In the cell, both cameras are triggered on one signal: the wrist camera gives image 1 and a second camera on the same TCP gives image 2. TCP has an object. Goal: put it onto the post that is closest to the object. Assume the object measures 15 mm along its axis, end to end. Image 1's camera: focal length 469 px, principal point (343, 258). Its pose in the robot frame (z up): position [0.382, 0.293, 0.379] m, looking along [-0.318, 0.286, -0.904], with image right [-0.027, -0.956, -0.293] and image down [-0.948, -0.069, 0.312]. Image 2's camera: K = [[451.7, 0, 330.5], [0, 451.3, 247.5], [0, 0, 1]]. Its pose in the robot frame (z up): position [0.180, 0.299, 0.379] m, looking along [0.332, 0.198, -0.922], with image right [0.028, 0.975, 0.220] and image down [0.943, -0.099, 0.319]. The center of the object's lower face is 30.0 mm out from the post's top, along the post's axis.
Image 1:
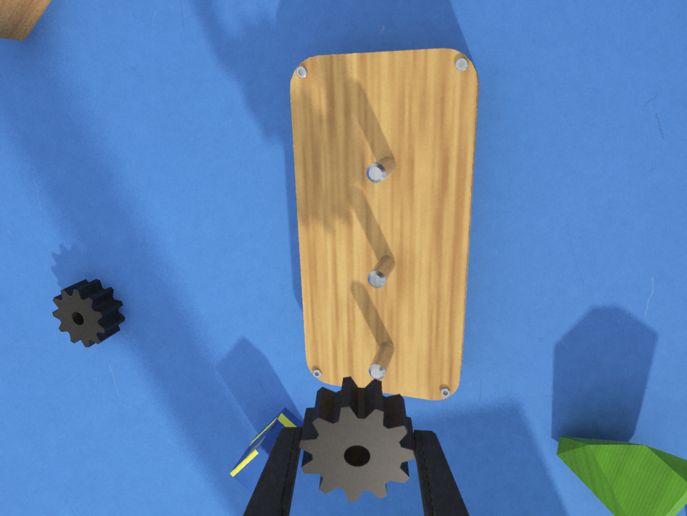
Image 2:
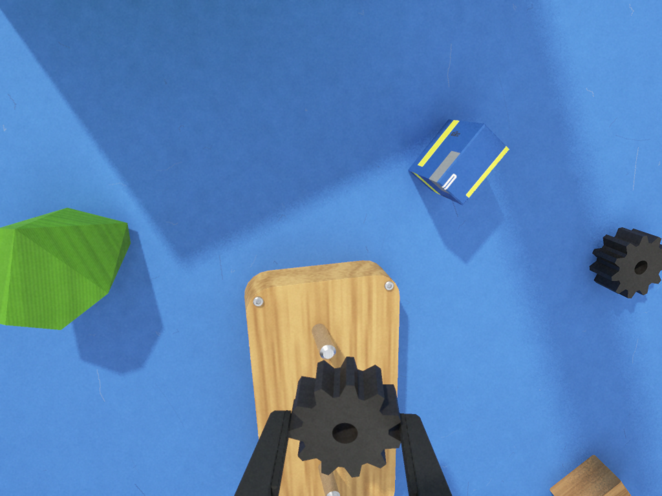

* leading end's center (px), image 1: (357, 422)
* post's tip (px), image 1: (376, 373)
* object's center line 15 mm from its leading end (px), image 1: (357, 455)
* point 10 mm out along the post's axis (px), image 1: (370, 387)
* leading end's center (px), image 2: (345, 401)
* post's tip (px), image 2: (328, 353)
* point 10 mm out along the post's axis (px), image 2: (334, 367)
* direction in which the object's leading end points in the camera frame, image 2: [0.04, -0.33, 0.94]
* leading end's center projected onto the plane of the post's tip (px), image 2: (326, 354)
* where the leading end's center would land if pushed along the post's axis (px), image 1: (378, 373)

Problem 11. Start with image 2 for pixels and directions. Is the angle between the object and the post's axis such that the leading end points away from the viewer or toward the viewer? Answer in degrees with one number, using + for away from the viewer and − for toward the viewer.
5

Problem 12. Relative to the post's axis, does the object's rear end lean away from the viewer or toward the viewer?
toward

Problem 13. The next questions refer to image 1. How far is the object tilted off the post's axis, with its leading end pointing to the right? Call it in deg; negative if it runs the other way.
-14
